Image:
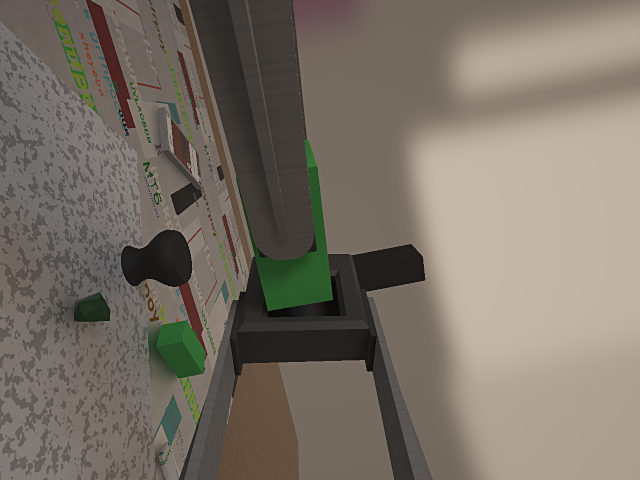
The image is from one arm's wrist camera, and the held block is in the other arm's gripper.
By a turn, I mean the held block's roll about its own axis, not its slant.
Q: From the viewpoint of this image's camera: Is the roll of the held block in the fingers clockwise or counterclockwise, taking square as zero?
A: Counterclockwise

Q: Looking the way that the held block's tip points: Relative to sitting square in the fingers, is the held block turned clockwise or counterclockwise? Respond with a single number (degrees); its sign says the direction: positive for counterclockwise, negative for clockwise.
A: 5

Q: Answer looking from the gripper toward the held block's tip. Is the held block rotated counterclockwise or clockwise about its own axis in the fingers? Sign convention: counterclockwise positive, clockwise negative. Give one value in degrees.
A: 5
